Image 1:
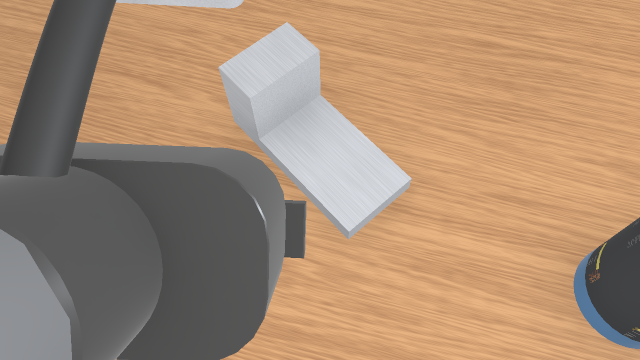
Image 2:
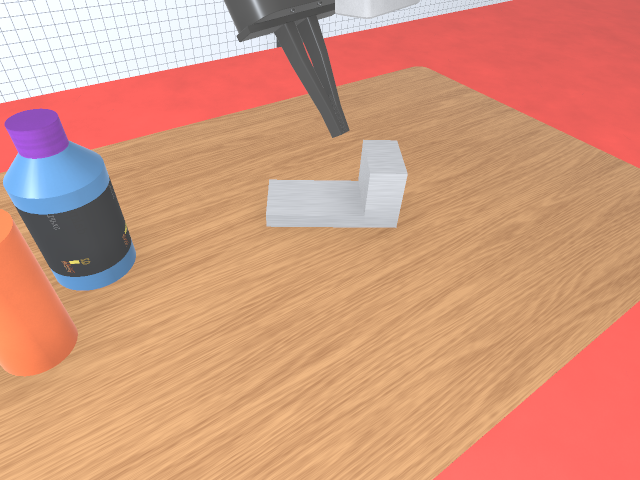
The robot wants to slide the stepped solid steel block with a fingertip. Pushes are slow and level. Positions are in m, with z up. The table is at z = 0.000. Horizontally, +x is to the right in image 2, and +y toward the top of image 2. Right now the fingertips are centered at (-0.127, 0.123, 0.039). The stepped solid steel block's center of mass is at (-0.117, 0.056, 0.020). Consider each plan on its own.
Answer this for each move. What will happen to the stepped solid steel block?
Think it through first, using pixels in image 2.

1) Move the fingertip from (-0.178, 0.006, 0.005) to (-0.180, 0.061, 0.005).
Center of mass: (353, 191)
Path: (280, 239) to (282, 199)
Looking along the push, its line passes 0.063 m left of the center of mass.
Pushing on the left turns it clockwise.
Answer: It slides, and turns clockwise by about 30° (seen from above).

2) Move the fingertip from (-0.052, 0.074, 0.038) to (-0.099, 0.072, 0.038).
Center of mass: (353, 191)
Path: (425, 165) to (373, 165)
Looking along the push, its line passes 0.016 m right of the center of mass.
Pushing on the right turns it counterclockwise.
Answer: It slides, and turns counterclockwise by about 30° (seen from above).

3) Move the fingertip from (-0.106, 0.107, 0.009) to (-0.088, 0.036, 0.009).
Center of mass: (353, 191)
Path: (359, 170) to (386, 216)
Looking along the push, its line passes 0.023 m left of the center of mass.
Pushing on the left turns it clockwise.
Answer: It slides, and turns clockwise by about 45° (seen from above).

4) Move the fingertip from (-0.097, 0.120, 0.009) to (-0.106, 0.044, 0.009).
Center of mass: (353, 191)
Path: (368, 163) to (364, 210)
Looking along the push, its line passes 0.012 m left of the center of mass.
Pushing on the left turns it clockwise.
Answer: It slides, and turns clockwise by about 30° (seen from above).

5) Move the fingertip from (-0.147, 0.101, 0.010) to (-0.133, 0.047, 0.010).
Center of mass: (353, 191)
Path: (319, 171) to (334, 205)
Looking along the push, its line passes 0.018 m right of the center of mass.
Pushing on the right turns it counterclockwise.
Answer: It slides, and turns counterclockwise by about 40° (seen from above).
